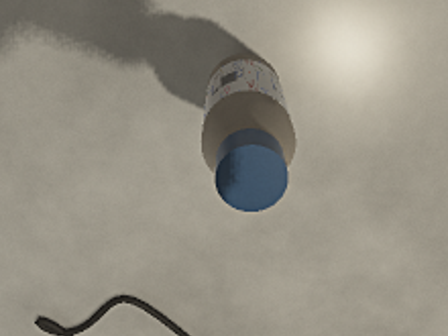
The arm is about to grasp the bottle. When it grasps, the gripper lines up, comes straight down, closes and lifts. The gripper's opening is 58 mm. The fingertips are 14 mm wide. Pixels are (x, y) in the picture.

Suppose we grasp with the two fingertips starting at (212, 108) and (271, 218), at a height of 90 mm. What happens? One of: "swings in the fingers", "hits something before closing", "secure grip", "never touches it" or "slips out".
secure grip
